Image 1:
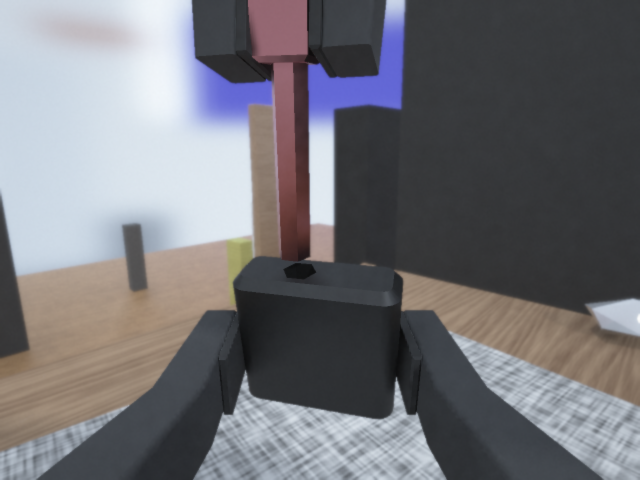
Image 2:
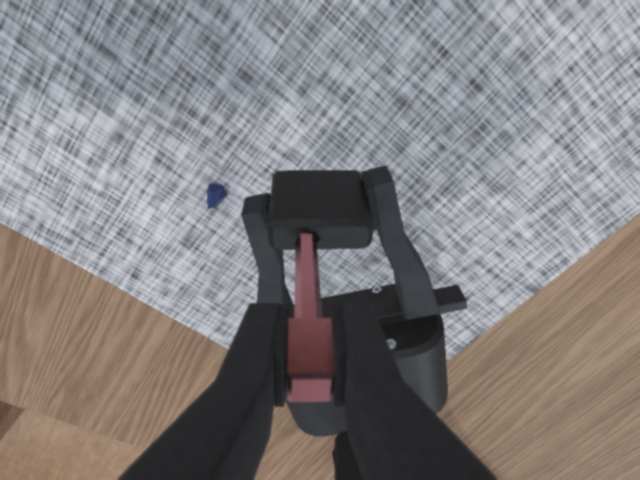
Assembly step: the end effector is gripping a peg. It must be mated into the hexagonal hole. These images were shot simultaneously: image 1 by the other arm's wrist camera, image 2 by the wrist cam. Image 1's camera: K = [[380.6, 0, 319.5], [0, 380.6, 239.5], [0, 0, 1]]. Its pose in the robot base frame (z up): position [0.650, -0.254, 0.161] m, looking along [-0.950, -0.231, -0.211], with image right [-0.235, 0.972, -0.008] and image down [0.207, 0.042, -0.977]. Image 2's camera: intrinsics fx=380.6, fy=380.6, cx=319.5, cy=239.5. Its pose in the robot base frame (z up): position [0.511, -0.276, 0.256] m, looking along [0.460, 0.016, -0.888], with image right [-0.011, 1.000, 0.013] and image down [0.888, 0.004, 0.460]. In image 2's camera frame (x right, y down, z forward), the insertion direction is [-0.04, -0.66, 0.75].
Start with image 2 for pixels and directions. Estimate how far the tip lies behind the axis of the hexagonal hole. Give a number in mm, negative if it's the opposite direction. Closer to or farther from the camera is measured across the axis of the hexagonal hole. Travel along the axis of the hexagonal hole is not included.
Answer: -1.5

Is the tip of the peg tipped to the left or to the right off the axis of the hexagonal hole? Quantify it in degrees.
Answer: 0 degrees

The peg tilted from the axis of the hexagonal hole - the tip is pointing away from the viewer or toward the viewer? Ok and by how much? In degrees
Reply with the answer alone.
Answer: Away, 5 degrees

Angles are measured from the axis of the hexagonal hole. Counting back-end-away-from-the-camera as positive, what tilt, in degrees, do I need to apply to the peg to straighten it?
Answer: 5 degrees

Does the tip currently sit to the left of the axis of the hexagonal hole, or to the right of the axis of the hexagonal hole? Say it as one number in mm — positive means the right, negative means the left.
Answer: -1.4

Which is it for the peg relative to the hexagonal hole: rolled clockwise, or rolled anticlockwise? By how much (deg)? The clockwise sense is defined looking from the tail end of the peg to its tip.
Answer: Clockwise, 2 degrees
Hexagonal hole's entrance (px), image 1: (299, 270)
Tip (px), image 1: (294, 255)
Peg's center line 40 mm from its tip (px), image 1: (289, 58)
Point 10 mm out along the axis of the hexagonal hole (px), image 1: (297, 230)
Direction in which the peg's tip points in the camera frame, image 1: [0.00, 0.94, 0.35]
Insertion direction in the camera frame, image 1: [0.03, 0.90, 0.44]
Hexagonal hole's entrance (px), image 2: (309, 238)
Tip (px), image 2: (305, 241)
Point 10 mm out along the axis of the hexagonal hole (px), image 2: (310, 258)
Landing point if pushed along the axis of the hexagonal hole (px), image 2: (305, 235)
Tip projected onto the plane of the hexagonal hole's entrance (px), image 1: (295, 267)

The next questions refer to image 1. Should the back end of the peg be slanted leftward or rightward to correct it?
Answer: It should be slanted leftward.

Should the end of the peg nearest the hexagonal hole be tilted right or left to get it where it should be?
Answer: right

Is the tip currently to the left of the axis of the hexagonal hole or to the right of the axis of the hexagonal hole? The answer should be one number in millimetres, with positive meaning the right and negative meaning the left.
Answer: -0.9

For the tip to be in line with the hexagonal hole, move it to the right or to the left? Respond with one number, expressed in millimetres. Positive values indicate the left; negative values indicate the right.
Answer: -0.9
